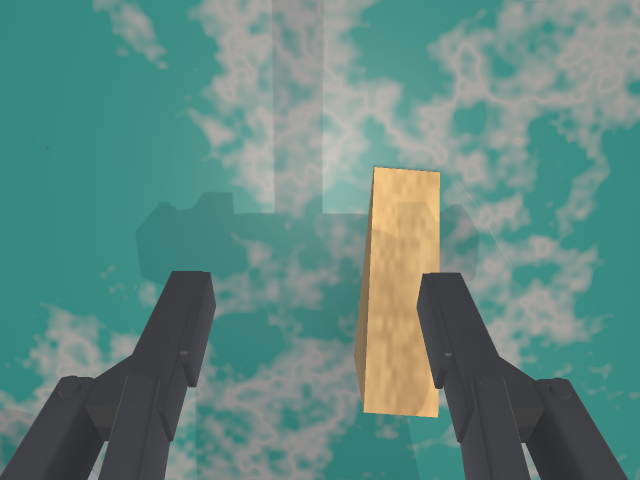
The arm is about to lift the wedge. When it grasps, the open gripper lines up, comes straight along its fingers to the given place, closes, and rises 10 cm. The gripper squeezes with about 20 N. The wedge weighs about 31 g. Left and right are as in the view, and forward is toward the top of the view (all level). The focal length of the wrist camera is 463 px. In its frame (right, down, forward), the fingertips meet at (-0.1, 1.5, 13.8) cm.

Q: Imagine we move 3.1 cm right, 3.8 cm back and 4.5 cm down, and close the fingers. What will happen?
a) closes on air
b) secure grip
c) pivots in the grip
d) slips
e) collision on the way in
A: b

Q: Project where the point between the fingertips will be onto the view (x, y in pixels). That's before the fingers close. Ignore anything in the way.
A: (393, 343)

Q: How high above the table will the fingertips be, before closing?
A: 1.3 cm

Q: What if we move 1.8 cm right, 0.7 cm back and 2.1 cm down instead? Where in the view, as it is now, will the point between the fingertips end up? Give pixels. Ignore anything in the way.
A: (368, 290)

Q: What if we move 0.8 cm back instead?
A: (316, 314)

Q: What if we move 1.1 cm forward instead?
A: (316, 254)

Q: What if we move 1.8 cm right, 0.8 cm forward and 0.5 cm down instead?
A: (374, 257)

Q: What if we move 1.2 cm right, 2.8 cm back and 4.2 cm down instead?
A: (347, 324)

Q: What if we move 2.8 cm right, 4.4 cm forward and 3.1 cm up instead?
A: (448, 139)

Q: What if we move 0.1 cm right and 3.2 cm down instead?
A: (318, 261)

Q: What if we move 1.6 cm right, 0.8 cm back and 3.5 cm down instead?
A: (359, 280)
